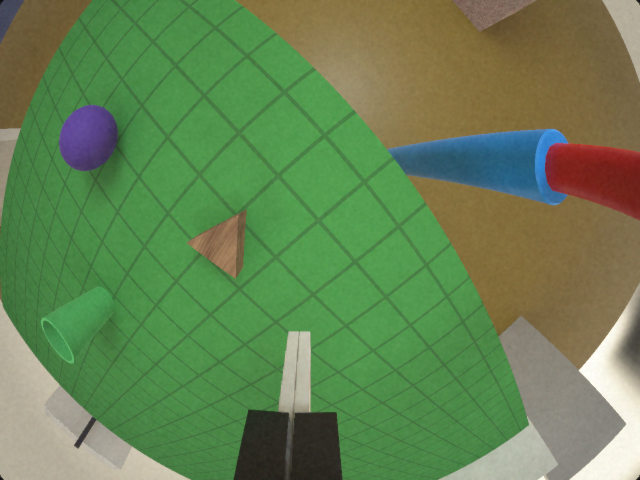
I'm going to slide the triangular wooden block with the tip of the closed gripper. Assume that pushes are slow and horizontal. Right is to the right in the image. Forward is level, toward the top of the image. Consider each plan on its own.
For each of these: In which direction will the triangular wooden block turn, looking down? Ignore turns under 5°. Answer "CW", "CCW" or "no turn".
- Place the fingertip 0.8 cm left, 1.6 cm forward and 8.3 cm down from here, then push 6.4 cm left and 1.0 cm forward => CW
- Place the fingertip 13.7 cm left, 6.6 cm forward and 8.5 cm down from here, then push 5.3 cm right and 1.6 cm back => CCW
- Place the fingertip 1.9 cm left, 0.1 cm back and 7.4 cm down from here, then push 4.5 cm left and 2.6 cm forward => CW
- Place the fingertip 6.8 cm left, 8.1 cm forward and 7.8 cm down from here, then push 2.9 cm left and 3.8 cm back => CCW
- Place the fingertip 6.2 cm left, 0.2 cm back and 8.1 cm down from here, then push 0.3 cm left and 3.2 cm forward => CCW
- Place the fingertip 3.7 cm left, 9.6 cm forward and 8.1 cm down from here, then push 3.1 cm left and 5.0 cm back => CW
